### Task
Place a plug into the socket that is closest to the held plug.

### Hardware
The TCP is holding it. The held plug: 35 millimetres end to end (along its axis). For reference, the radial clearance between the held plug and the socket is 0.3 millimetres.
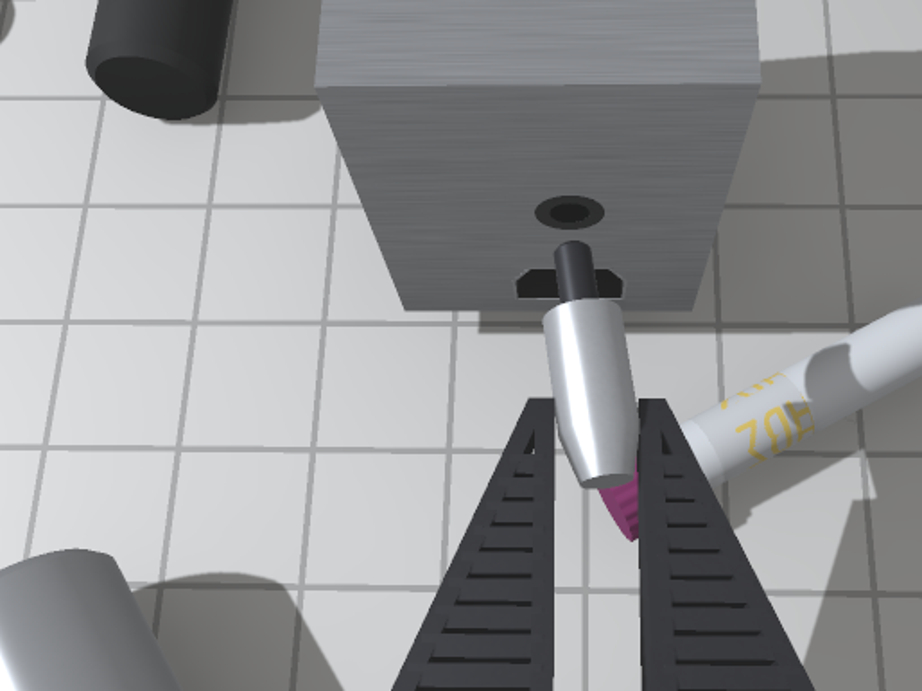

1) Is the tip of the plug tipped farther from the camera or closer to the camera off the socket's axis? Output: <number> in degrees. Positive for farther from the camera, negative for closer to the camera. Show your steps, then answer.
If it were straight, the plug would be seen about 63° from end-on
It's seen about 62° from end-on
Its tail end leans 63 - 62 = 1° closer to the camera, so its tip points farther from the camera
Answer: 1

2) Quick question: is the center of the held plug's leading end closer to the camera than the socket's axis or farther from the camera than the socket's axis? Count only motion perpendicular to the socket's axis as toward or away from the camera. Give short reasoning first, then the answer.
Tip at [571, 247], socket at [569, 213]
Gap along the axis ≈ 7.0 mm
Pushed straight in, it lands at [571, 203]
Its miss has a component of 9.5 px closer to the camera
Scale that way ≈ 3.35 px/mm
Offset = 9.5 / 3.35 = 2.8 mm
Answer: Closer

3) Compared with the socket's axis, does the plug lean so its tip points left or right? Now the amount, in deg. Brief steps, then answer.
Tip at [571, 247]
30 mm back along its center line: [601, 444]
If it were straight, that would be at [571, 448]
The difference has a component of 29.7 px right
At about 7.43 px/mm, that's 29.7 / 7.43 = 4.0 mm
Its tail end leans asin(4.0 / 30) = 8° that way, so its tip points left
Answer: Left, 8 deg

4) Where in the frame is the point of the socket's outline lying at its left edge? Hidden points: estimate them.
[549, 213]

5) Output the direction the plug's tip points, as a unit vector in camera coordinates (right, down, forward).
[-0.12, -0.94, 0.32]

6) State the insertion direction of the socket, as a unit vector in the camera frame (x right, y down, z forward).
[0.01, -0.96, 0.29]
